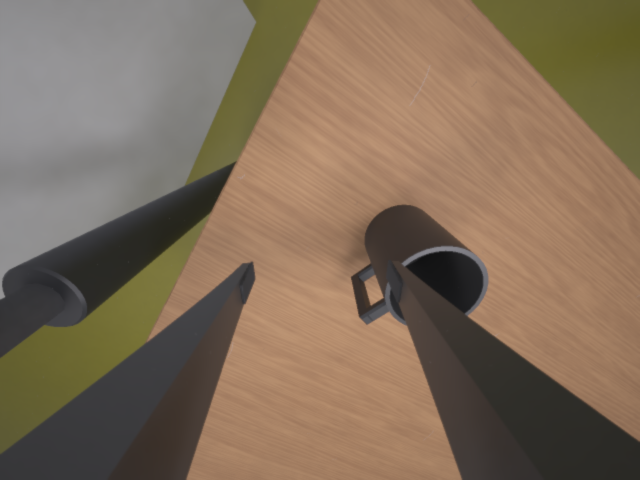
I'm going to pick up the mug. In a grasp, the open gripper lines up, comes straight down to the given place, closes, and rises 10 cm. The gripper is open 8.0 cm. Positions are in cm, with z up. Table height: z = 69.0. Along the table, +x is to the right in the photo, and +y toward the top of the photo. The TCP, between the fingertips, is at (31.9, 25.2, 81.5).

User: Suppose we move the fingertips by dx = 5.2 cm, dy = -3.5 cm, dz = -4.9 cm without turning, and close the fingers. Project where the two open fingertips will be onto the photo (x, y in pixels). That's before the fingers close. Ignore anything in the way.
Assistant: (335, 274) and (430, 272)

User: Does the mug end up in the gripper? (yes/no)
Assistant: yes

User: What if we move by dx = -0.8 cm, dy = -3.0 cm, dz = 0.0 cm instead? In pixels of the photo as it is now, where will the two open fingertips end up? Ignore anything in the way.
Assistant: (247, 309) and (369, 307)

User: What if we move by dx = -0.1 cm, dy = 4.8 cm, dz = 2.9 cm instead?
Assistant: (223, 209) and (415, 207)

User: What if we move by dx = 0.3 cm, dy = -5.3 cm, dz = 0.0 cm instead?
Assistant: (267, 335) and (382, 334)

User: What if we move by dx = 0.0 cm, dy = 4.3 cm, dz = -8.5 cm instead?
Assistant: (272, 171) and (367, 170)
